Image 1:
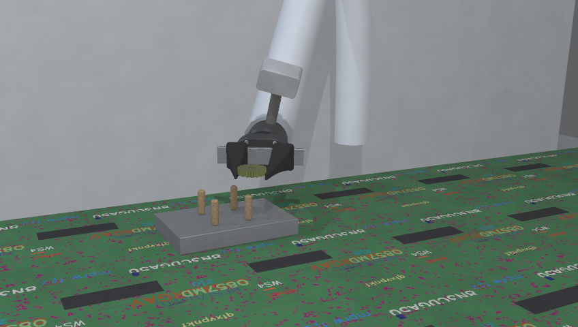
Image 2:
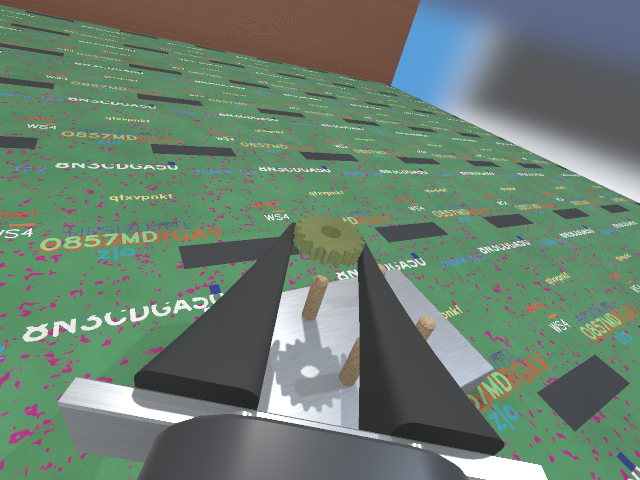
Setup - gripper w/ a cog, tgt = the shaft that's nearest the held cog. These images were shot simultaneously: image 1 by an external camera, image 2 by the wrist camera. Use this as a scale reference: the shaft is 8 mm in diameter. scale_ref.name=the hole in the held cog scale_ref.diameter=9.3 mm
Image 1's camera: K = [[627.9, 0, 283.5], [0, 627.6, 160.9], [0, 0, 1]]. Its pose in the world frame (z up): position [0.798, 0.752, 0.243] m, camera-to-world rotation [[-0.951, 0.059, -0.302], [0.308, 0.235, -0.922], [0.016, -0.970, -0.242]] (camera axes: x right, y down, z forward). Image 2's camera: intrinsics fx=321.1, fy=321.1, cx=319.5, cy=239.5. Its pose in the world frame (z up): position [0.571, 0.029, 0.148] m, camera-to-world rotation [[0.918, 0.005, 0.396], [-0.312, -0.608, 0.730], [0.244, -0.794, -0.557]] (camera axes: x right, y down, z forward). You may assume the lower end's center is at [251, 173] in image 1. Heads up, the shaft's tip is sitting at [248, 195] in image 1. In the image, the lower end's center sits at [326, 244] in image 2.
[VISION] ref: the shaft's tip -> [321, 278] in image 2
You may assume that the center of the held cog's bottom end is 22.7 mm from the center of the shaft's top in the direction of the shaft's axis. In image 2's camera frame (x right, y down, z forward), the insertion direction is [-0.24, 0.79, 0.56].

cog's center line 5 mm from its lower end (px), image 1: [251, 169]
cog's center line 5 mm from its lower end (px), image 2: [329, 235]
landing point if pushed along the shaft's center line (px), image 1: [251, 194]
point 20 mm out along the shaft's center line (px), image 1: [248, 177]
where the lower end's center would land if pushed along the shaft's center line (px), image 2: [314, 282]
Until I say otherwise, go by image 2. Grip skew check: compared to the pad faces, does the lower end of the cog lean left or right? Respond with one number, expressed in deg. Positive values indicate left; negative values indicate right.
0
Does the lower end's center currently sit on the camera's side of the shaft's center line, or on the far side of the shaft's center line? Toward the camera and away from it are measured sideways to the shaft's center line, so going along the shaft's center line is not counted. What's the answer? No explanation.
camera's side
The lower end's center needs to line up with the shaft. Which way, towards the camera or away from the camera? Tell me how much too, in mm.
4 mm away
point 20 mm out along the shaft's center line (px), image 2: [332, 246]
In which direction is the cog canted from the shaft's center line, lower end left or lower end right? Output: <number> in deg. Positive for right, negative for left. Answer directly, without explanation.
0
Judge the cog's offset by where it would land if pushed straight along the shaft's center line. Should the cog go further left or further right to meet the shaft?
right
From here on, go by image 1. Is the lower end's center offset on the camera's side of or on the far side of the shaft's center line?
far side
